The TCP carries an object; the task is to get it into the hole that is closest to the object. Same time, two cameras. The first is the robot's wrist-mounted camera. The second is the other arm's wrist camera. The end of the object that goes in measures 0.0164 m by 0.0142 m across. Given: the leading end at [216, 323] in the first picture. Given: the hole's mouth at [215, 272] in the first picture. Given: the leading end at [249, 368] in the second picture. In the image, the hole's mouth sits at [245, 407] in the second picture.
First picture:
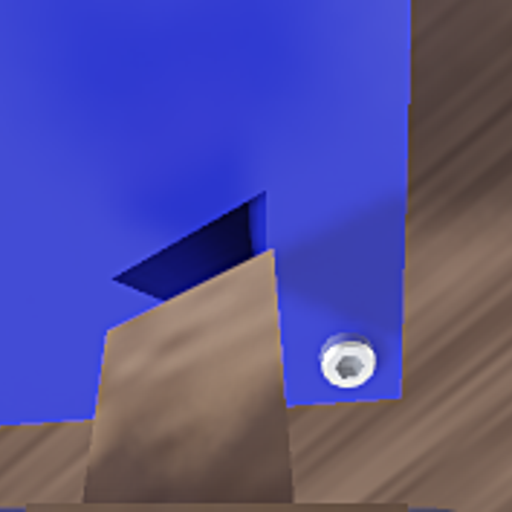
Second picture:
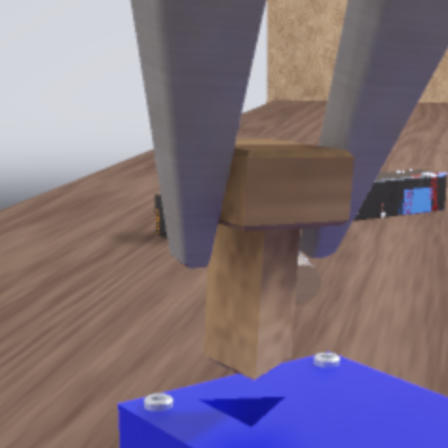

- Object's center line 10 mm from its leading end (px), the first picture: [216, 414]
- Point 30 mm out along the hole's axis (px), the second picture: [245, 248]
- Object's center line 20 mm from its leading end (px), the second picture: [256, 259]
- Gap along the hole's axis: 0.0079 m
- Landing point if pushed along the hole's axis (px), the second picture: [249, 408]
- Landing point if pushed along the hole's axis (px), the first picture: [211, 264]
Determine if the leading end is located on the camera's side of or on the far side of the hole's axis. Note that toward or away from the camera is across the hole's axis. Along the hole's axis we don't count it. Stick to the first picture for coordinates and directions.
Camera's side
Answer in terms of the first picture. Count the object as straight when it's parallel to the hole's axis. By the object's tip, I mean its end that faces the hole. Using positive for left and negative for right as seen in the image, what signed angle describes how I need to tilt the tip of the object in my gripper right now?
4°
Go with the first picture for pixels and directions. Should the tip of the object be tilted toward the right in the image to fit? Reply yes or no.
no
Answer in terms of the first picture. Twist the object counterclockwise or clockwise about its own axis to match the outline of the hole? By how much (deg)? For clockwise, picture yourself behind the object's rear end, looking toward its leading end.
Counterclockwise, 1°
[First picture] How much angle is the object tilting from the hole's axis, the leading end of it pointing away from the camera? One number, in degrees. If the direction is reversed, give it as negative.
0
